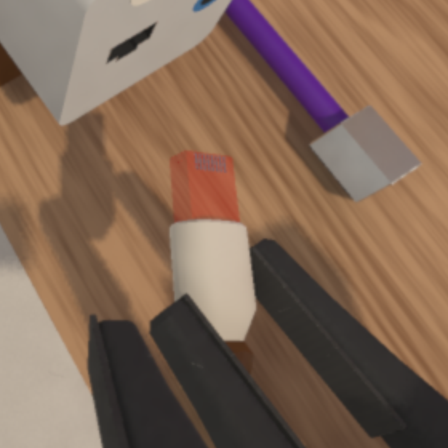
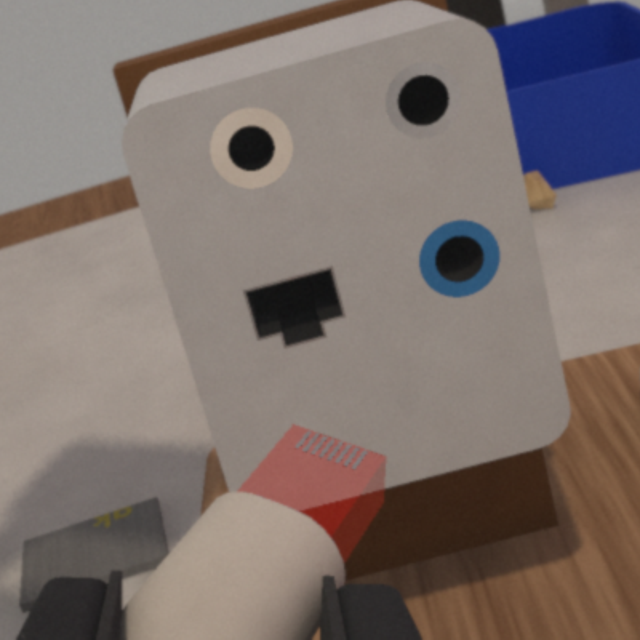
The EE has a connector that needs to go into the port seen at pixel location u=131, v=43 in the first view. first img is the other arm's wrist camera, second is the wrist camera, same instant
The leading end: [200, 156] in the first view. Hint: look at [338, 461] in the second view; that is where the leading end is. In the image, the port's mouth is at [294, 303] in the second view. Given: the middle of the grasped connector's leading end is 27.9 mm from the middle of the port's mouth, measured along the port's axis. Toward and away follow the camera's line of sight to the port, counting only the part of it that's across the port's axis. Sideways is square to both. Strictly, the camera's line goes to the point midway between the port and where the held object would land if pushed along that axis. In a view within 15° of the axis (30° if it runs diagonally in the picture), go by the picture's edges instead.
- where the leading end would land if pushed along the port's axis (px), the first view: [124, 61]
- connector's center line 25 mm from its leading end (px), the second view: [228, 611]
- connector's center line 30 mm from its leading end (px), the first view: [214, 300]
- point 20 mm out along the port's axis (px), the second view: [310, 363]
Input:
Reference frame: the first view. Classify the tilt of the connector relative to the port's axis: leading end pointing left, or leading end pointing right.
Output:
right
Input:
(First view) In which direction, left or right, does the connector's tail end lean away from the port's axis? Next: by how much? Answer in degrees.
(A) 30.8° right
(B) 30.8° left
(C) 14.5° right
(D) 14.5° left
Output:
B
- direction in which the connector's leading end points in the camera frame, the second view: [0.51, -0.39, 0.77]
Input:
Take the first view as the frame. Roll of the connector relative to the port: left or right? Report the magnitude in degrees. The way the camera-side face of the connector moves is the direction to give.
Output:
right, 17.0°
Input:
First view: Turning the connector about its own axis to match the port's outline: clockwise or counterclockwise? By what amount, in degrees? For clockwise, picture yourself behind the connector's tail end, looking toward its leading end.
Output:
counterclockwise, 17.0°
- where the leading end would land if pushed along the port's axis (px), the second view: [312, 361]
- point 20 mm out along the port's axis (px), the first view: [188, 114]
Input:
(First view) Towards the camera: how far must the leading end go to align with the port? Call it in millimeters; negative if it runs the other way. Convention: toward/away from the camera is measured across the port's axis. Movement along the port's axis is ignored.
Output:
8.3
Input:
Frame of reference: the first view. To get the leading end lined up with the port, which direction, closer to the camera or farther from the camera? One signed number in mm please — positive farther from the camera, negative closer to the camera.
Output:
-8.3
